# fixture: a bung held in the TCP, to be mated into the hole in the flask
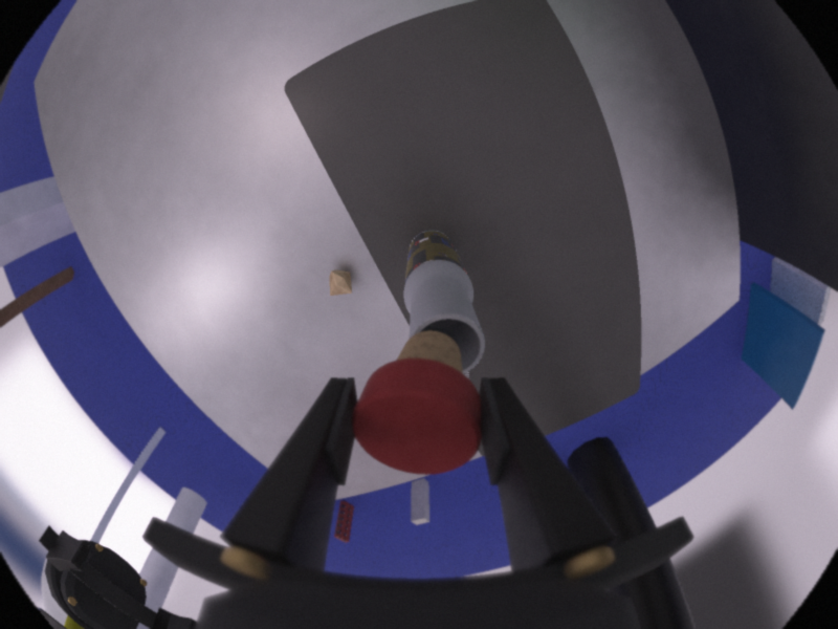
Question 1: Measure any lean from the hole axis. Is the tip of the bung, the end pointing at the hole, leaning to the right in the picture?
Yes
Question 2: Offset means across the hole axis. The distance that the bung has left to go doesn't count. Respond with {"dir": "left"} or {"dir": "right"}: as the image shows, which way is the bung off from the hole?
{"dir": "left"}
